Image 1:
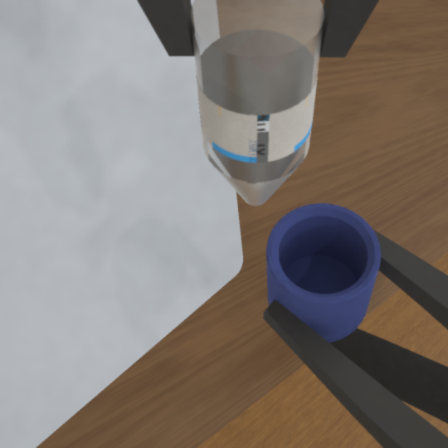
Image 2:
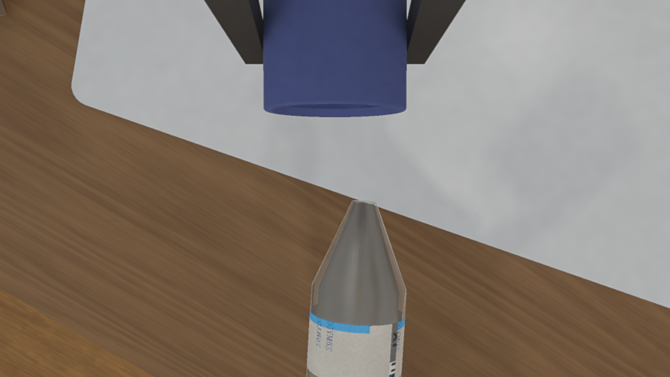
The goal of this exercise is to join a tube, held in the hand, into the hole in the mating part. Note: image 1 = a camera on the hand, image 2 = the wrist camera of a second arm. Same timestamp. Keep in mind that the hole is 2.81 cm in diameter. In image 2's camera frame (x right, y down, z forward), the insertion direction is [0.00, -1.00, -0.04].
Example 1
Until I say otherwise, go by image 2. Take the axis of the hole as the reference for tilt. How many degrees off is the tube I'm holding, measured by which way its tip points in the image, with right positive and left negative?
3°
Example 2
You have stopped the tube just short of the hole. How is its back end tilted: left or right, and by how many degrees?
Left, 3°
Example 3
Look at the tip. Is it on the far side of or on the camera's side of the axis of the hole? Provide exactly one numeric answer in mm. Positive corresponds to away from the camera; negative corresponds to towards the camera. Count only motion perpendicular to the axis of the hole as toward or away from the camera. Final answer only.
19.6
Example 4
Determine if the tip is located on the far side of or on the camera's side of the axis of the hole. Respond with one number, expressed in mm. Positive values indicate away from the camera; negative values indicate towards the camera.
19.6
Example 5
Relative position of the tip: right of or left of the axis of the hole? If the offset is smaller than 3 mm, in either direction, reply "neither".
Right
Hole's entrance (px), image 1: (323,250)
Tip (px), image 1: (255,196)
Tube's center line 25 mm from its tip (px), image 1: (256,138)
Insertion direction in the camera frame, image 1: [0.04, 0.51, 0.86]
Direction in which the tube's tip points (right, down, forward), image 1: [0.00, 0.55, 0.83]
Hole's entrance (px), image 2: (334,111)
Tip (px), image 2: (364,201)
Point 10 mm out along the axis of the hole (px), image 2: (334,150)
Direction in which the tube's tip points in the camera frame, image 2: [0.06, -1.00, -0.04]
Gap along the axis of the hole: 24.0 mm
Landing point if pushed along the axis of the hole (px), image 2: (364,117)
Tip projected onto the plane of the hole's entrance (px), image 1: (257,237)
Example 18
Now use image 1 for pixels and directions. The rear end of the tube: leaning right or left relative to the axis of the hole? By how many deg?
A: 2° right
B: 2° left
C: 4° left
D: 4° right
A
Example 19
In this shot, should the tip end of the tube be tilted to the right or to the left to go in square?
It should be tilted to the right.
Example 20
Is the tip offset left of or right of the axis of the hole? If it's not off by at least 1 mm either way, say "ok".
Left
